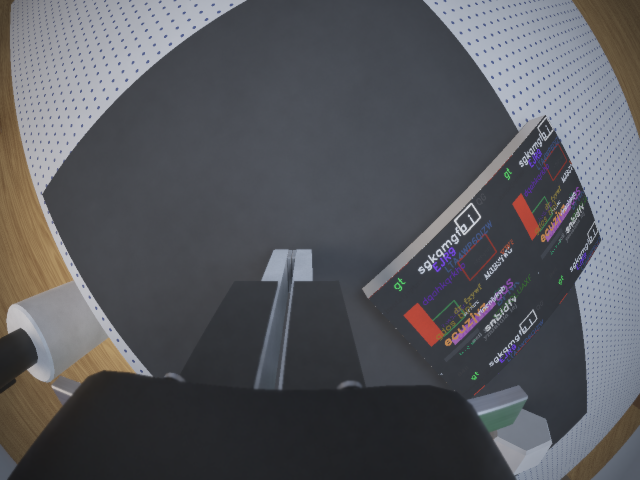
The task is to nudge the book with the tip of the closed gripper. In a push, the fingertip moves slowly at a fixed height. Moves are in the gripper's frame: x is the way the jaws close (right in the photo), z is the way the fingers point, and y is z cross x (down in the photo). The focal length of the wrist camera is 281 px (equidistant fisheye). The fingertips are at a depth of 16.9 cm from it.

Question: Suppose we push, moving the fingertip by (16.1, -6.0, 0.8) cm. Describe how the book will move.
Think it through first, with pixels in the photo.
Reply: The push goes from (293, 266) to (517, 178).
In the photo, it goes mostly right.
The center of mass is at (513, 261).
The push's line passes above the center of mass.
Pushing right, above the center of mass, turns it clockwise.
Answer: It slides, and turns clockwise by about 10° (seen from above).
